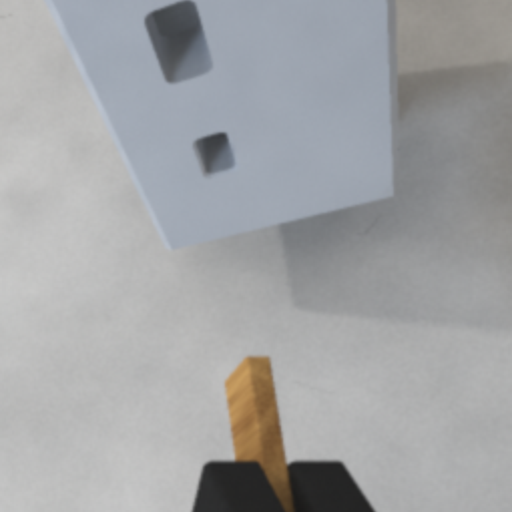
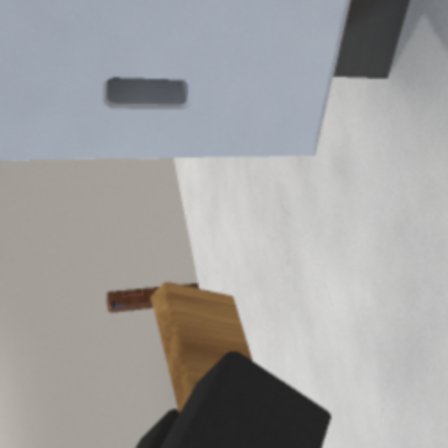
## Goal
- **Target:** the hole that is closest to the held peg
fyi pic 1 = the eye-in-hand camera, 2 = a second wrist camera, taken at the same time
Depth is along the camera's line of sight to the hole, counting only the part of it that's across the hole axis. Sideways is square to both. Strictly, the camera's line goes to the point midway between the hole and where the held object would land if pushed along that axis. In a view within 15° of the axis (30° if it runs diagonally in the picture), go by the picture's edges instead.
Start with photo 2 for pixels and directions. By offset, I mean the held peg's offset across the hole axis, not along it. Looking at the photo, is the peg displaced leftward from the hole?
Yes
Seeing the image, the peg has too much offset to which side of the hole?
The left
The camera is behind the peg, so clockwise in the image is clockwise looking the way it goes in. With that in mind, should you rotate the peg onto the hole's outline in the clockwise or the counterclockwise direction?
Rotate it in the counterclockwise direction.
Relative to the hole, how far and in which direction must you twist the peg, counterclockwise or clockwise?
Twist it 28° counterclockwise.
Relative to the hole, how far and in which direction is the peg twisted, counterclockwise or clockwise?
It's twisted 28° clockwise.
